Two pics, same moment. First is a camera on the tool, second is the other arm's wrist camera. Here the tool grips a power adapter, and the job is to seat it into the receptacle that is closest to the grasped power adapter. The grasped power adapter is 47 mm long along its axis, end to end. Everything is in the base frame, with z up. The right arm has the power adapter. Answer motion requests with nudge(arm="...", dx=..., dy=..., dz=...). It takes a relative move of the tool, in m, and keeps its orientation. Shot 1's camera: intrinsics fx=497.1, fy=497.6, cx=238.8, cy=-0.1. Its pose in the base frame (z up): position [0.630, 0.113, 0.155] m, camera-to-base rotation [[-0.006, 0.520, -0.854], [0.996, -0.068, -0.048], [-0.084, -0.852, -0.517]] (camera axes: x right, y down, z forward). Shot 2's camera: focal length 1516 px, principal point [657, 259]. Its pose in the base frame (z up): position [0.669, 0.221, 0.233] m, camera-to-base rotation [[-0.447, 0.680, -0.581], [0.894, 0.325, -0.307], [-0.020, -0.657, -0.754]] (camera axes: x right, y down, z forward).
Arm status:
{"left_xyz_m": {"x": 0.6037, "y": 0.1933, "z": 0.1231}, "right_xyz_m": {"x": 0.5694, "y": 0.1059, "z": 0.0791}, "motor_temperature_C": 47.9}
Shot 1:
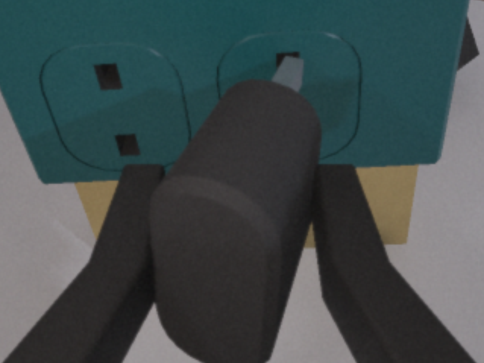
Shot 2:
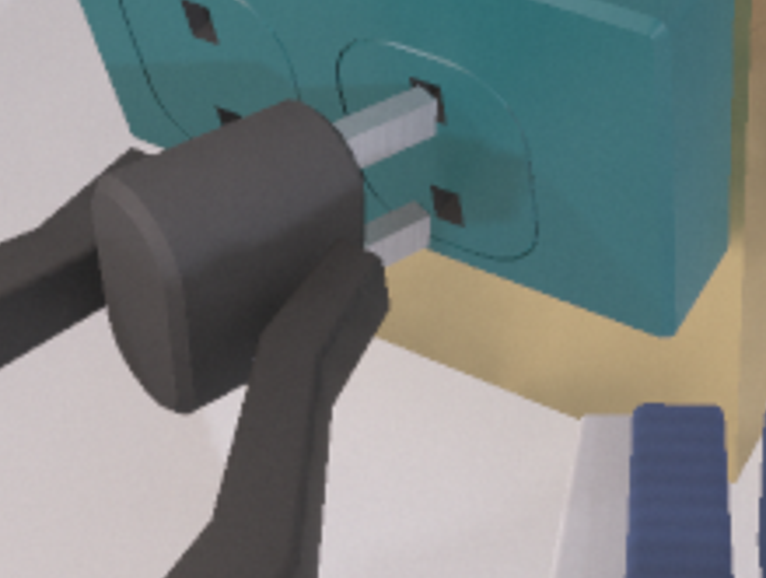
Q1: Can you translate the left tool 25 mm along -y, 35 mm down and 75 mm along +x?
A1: nudge(arm="left", dx=0.0750, dy=-0.0250, dz=-0.0350)
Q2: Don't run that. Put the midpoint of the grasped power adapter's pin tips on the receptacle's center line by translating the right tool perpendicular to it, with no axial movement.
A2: nudge(arm="right", dx=0.0000, dy=0.0000, dz=-0.0003)
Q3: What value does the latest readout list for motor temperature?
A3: 47.9 C
